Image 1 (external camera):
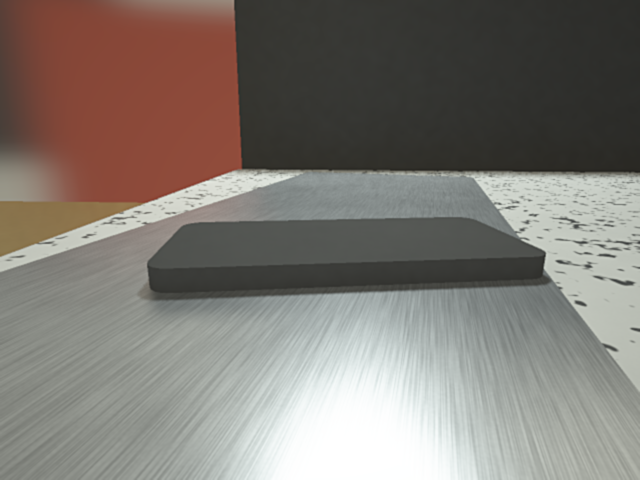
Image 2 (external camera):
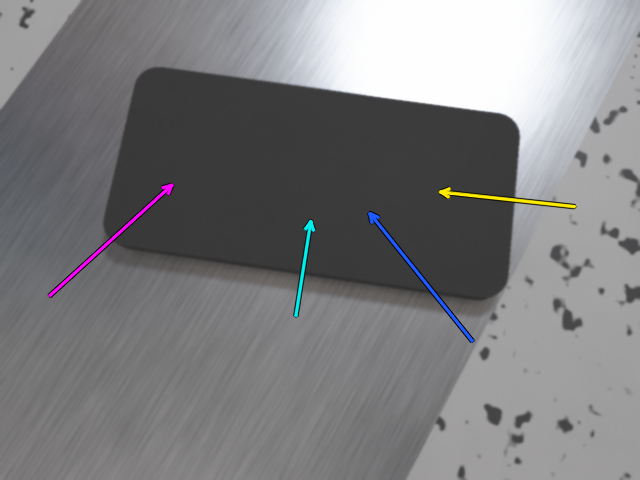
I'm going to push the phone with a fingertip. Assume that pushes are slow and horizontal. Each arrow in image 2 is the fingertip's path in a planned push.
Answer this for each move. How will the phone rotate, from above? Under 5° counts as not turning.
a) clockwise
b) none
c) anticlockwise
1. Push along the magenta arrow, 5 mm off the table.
a
